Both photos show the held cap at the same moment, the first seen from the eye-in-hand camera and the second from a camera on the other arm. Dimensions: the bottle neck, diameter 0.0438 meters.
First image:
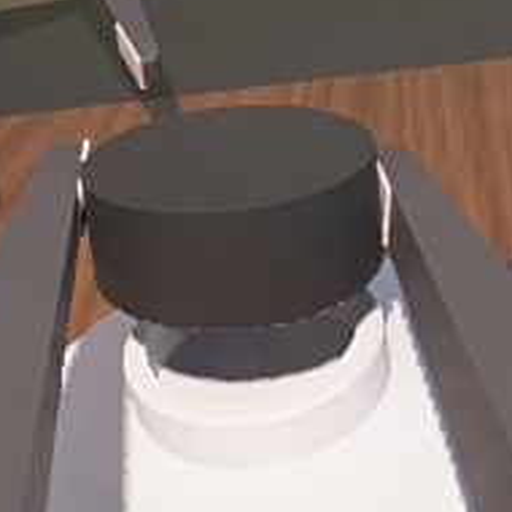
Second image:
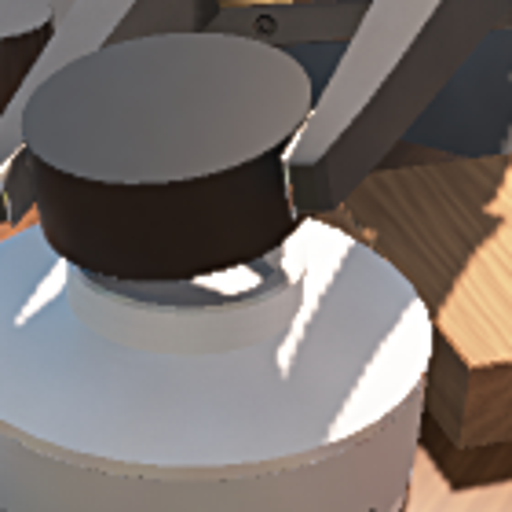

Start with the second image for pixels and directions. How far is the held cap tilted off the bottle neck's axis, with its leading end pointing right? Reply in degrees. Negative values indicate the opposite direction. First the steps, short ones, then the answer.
Leading end at (177, 200)
10 mm back along its center line: (170, 149)
If it were straight, that would be at (178, 147)
The difference has a component of 7.4 px left
At about 5.9 px/mm, that's 7.4 / 5.9 = 1.3 mm
Its top leans asin(1.3 / 10) = 7° that way, so its leading end points right
So: 7
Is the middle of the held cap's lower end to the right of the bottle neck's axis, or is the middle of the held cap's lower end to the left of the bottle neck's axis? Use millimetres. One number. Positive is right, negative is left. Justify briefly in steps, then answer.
Leading end at (177, 200), bottle neck at (186, 245)
Gap along the axis ≈ 10.9 mm
Pushed straight on, it lands at (176, 256)
Its miss has a component of 9.9 px left
Scale that way ≈ 5.6 px/mm
Offset = 9.9 / 5.6 = 1.8 mm
So: -1.8
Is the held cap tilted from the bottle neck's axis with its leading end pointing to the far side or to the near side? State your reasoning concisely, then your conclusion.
If it were straight, the held cap would be seen about 62° from end-on
It's seen about 58° from end-on
Its top leans 62 - 58 = 4° to the near side, so its leading end points to the far side
So: far side
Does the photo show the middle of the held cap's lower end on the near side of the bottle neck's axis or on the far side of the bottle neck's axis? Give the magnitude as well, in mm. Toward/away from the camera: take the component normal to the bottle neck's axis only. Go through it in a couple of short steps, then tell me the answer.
The second image: leading end at (177, 200), bottle neck at (186, 245)
The first image: leading end at (238, 257), bottle neck at (250, 328)
Let g be the gap along the axis, d the offset away from the second image's camera, and s the offset to the right in the second image
s ≈ -1.8 mm
In the second image it looks 7.5 mm out along the axis: 0.87 g + 0.49 d = 7.5
In the first image it looks 11.5 mm out along the axis: 0.82 g - 0.56 d - 0.14 s = 11.5
Solving: g = 10.9 mm, d = -4.1 mm
So: near side, 4.1 mm
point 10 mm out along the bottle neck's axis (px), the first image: (238, 277)
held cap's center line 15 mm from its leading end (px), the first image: (228, 173)
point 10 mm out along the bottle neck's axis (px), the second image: (187, 194)
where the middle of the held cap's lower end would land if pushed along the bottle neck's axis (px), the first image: (250, 312)
